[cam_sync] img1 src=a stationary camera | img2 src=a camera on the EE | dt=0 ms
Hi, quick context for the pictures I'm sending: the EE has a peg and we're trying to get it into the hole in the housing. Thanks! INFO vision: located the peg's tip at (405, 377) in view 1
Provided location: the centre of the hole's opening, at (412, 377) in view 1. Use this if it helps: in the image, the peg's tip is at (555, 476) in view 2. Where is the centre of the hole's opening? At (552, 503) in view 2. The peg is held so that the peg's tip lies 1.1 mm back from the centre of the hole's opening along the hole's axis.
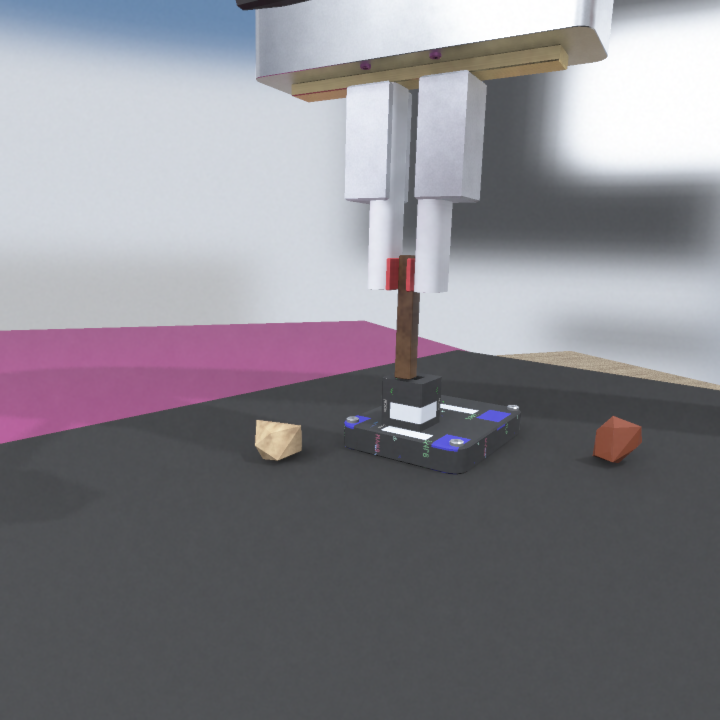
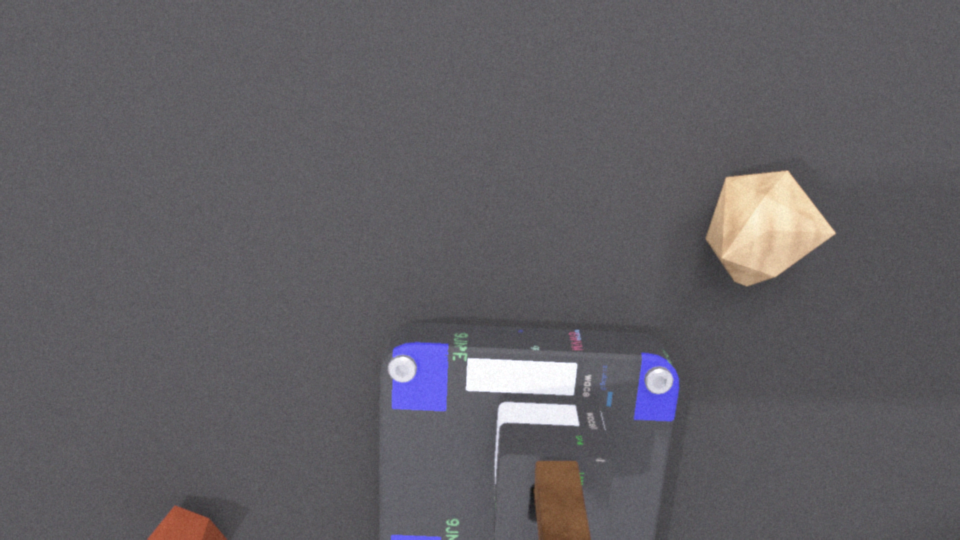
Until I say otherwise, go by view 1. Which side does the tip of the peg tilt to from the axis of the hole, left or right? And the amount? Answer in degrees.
0 degrees

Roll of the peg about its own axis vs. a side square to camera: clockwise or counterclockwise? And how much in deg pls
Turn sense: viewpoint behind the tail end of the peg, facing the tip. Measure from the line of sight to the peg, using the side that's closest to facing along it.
Can't tell exactly from this view: somewhere between 48 degrees clockwise and 20 degrees clockwise. I'd look again from closer, or from another side.

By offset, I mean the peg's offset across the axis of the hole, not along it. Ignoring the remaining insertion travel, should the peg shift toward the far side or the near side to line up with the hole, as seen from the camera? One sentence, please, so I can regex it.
It should shift toward the far side.

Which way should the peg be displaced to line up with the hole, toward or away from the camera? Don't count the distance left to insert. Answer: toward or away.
away

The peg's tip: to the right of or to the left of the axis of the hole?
left

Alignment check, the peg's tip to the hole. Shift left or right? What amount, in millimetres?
4 mm right

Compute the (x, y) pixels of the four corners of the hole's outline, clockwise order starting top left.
(399, 377), (408, 374), (425, 376), (416, 380)

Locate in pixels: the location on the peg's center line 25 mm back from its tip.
(407, 328)

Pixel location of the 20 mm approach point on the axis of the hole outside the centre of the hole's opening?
(414, 339)

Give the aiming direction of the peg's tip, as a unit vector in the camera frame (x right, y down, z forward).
[-0.03, 0.98, 0.19]

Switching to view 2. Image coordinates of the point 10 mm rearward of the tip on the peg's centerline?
(559, 508)

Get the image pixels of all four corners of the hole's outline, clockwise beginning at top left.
(531, 483), (578, 485), (574, 523), (527, 521)

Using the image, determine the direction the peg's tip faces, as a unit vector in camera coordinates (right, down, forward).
[0.00, -0.37, 0.93]

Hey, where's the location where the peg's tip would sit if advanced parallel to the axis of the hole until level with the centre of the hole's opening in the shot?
(555, 473)

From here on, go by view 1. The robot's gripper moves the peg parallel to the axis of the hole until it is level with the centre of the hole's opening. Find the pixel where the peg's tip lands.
(405, 379)
